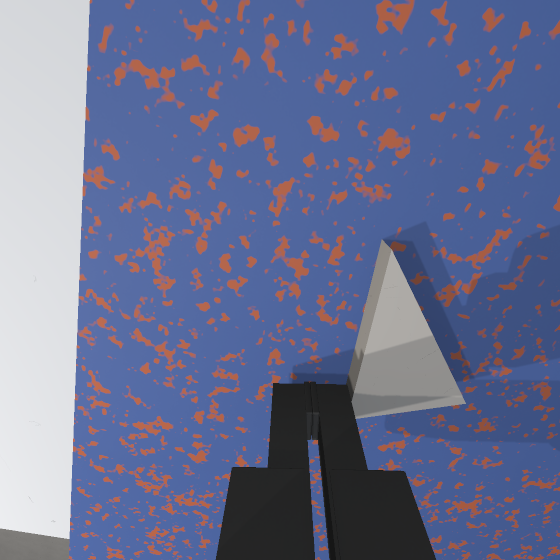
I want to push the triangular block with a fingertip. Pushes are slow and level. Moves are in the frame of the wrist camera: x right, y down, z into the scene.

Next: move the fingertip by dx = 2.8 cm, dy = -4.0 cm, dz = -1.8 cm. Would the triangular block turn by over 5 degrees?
Yes

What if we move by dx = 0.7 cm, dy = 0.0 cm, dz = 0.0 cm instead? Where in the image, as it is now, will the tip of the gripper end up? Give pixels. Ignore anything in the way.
[325, 393]

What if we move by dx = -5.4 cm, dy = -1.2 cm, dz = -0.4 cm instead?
[181, 368]
